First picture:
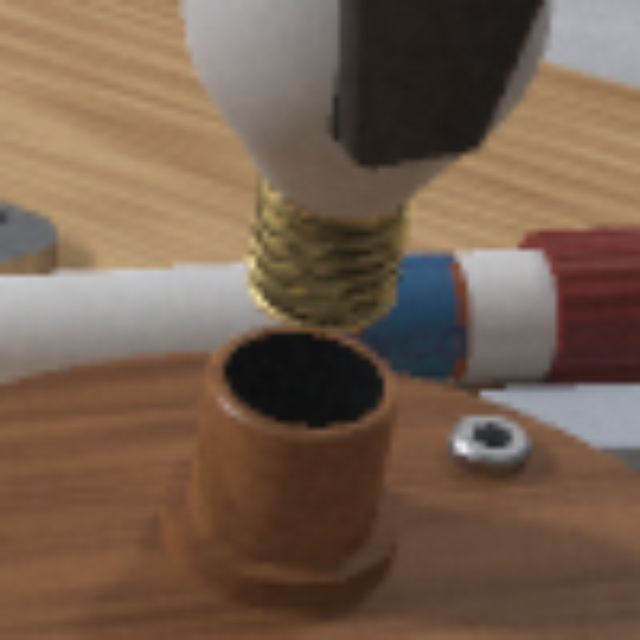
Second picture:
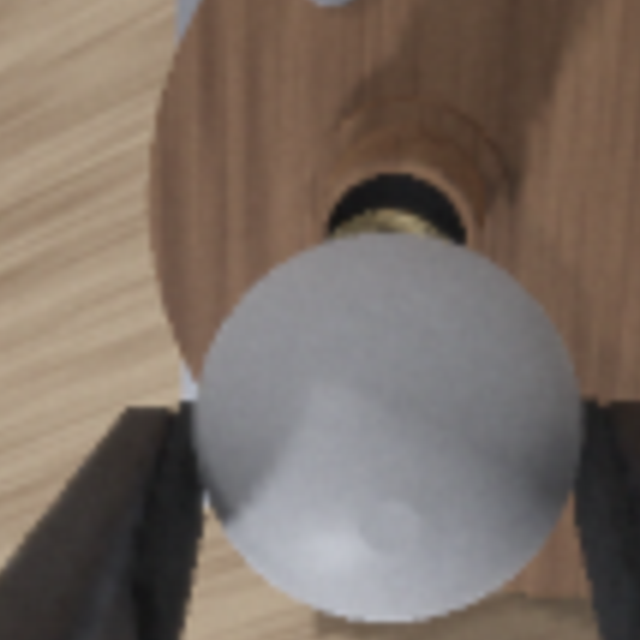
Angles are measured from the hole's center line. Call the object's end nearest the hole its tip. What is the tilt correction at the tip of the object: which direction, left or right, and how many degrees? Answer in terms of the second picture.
Right, 6°
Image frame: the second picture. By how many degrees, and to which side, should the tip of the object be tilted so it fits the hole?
6° to the right
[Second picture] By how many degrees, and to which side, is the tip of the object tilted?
6° to the left
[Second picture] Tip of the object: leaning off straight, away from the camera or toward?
Toward
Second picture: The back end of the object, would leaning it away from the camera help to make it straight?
No
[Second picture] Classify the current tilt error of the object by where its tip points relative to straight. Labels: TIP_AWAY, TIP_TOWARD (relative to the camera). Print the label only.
TIP_TOWARD
